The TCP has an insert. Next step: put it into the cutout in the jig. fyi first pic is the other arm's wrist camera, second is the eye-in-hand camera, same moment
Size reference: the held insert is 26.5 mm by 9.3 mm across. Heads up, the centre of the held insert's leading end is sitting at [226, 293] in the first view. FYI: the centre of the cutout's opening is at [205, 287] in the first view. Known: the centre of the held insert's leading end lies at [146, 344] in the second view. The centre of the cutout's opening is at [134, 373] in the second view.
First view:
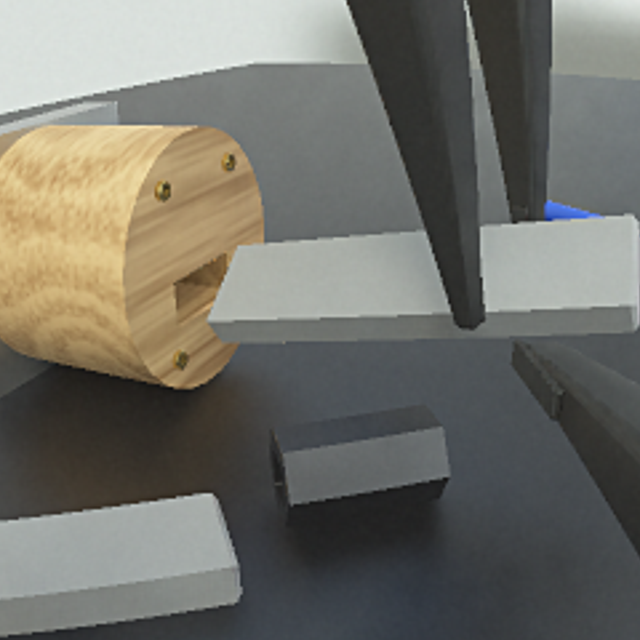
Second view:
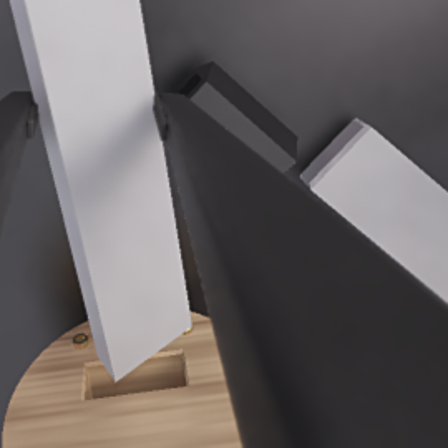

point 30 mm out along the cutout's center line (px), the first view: [301, 299]
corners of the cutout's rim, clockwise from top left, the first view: [175, 284], [229, 252], [232, 289], [179, 325]
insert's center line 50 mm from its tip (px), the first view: [398, 284]
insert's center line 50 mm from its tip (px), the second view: [116, 197]
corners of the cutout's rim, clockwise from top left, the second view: [86, 364], [180, 351], [186, 384], [83, 397]
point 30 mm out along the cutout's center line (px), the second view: [116, 281]
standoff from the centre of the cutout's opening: 9.9 mm
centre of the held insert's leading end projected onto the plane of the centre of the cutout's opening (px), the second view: [151, 374]
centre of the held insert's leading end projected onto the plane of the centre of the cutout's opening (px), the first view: [195, 289]
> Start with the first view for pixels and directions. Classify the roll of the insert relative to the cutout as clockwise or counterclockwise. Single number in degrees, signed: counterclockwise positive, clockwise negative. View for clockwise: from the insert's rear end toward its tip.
31
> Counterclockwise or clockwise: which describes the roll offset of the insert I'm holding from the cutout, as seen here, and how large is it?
Counterclockwise, 31°.
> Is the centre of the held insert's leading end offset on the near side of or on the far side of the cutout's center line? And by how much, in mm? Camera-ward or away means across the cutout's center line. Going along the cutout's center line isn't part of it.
near side, 5.2 mm
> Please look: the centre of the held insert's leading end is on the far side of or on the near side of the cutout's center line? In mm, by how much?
near side, 5.2 mm
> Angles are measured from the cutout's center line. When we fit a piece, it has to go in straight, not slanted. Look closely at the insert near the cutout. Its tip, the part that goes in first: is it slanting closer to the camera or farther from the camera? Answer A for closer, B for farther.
B
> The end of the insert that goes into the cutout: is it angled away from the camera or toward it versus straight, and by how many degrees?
Away from the camera, 4°
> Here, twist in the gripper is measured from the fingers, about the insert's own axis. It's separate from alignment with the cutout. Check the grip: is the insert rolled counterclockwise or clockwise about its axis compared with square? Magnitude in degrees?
counterclockwise, 31 degrees
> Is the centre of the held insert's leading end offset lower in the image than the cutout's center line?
yes
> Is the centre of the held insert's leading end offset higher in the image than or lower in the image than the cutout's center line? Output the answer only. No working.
lower
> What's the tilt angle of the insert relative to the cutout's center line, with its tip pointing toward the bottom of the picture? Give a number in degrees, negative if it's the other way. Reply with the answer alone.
9
